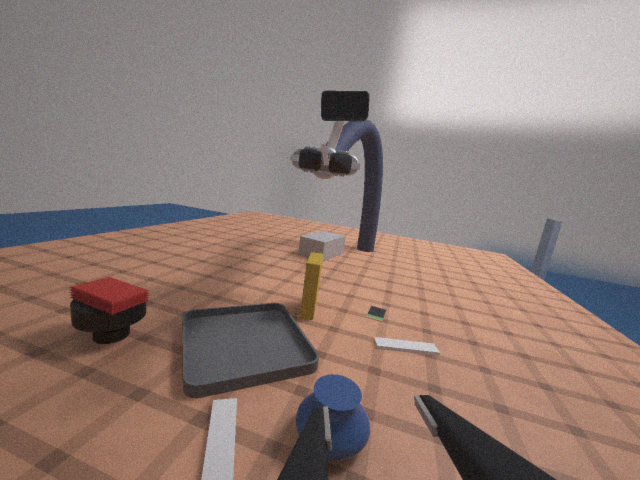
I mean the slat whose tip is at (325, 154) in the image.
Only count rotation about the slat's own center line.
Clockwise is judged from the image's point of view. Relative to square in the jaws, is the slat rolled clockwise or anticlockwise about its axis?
Anticlockwise

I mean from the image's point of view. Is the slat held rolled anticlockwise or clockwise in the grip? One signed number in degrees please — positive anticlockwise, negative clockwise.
17

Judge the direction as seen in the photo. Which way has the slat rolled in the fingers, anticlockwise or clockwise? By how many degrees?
17° anticlockwise
